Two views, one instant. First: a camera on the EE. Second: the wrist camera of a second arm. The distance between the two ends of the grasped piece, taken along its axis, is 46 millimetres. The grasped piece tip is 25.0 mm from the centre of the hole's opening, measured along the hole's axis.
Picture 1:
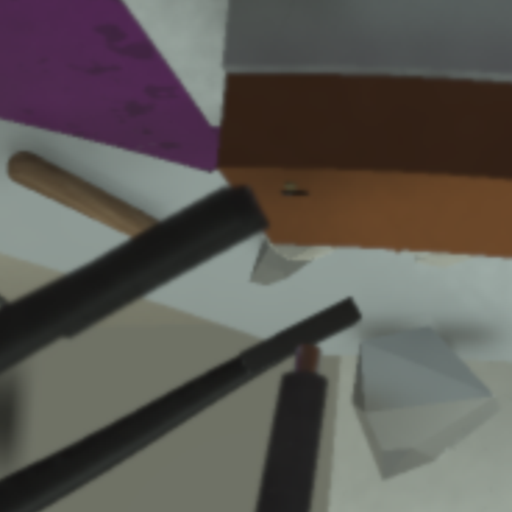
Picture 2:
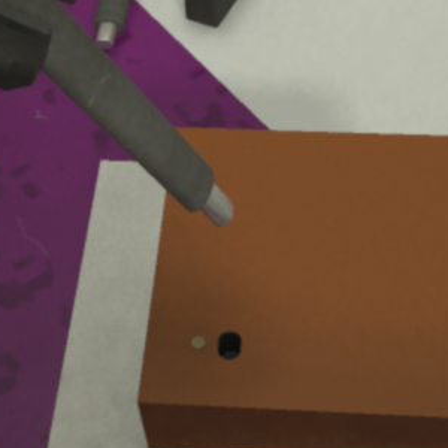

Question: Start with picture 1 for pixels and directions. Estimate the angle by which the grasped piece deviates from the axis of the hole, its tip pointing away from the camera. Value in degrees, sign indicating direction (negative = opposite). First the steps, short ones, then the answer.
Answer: If it were straight, the grasped piece would be seen about 82° from end-on
It's seen about 52° from end-on
Its back end leans 82 - 52 = 30° towards the camera, so its tip points away from the camera
Final answer: 30
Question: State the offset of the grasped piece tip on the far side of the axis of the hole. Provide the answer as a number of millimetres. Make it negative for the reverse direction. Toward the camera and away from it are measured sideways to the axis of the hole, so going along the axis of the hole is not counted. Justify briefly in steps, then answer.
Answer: Picture 1: tip at (309, 349), hole at (294, 193)
Picture 2: tip at (224, 214), hole at (229, 345)
Let g be the gap along the axis, d the offset away from picture 1's camera, and s the offset to the right in picture 1
s ≈ 4.1 mm
In picture 1 it looks 23.7 mm out along the axis: 0.96 g + 0.29 d = 23.7
In picture 2 it looks 0.5 mm across the axis (right is positive): 0.95 d + 0.3 s = 0.5
Solving: g = 24.9 mm, d = -0.8 mm
Final answer: -0.8
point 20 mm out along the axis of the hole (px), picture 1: (285, 316)
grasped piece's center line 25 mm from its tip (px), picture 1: (286, 489)
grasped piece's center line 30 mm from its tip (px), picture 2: (68, 55)
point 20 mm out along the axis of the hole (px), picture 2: (223, 265)
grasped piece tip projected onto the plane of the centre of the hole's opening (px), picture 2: (231, 320)
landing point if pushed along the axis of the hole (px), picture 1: (321, 193)
